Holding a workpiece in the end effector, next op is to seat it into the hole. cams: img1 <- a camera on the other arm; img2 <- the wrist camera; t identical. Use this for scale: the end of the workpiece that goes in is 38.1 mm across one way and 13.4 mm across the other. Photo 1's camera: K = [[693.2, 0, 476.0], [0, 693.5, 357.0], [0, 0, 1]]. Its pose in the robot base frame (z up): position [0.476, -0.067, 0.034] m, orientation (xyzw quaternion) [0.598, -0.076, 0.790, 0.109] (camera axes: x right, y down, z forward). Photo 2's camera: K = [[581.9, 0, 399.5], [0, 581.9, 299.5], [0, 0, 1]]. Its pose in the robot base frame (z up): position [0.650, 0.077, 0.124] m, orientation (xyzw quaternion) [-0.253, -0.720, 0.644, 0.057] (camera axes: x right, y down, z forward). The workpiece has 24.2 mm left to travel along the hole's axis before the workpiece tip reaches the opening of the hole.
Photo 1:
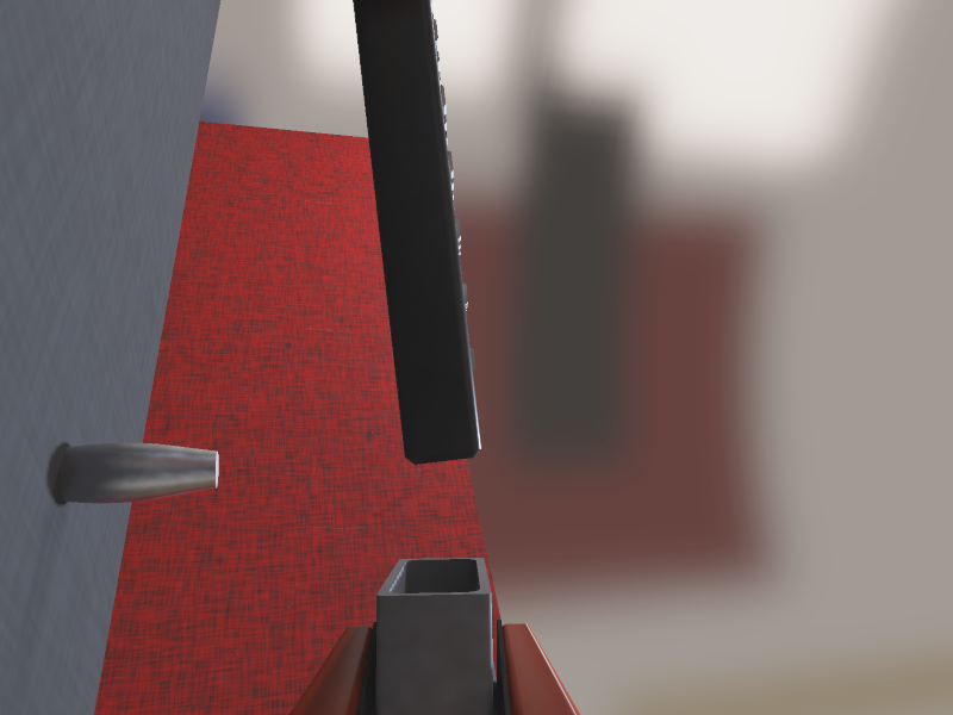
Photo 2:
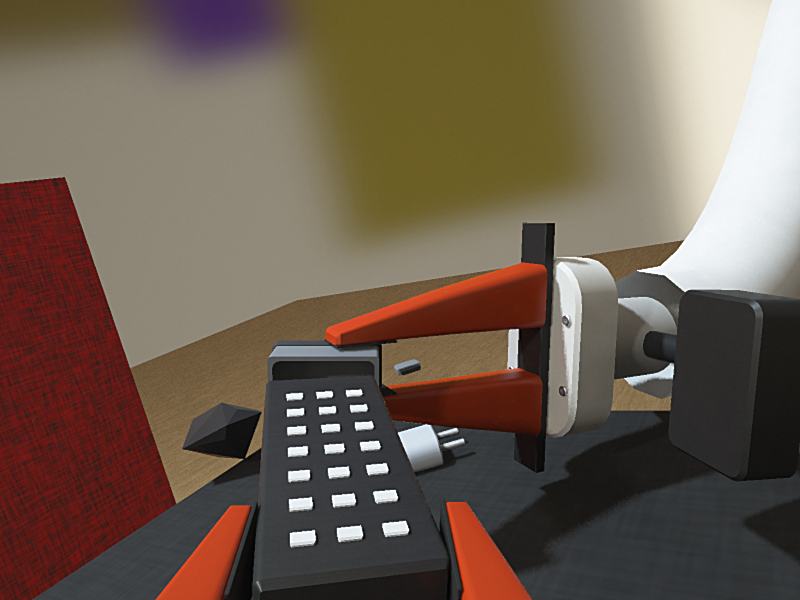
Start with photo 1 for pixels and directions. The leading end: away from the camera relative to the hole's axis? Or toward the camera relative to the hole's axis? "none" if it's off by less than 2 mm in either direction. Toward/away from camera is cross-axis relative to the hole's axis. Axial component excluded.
none
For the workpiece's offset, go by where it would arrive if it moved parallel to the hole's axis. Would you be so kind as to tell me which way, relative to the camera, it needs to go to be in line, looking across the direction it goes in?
Away from the camera
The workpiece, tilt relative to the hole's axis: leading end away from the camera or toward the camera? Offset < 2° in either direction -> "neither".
Away
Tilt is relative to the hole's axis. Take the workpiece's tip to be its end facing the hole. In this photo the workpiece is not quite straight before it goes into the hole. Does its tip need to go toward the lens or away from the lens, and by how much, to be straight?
Toward the lens, 8°
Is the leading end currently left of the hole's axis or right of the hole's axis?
Right
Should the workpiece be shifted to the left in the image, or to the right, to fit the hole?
It should be shifted to the left.
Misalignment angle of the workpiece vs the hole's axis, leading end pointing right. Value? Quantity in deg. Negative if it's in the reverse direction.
6
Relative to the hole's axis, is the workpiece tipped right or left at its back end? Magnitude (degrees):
Left, 6°
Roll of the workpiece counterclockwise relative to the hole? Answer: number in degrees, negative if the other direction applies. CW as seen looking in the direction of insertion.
0
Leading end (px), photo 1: (445, 447)
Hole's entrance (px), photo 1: (438, 573)
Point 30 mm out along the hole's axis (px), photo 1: (437, 419)
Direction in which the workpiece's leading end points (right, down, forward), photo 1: [0.11, 0.99, 0.00]
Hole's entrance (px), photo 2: (323, 380)
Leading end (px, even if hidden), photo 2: (321, 394)
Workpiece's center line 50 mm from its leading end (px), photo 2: (333, 466)
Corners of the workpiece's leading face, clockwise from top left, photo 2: (269, 383), (371, 377), (370, 405), (270, 411)
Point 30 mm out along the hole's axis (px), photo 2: (316, 404)
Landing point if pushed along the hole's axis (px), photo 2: (326, 376)
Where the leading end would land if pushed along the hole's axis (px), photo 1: (446, 574)
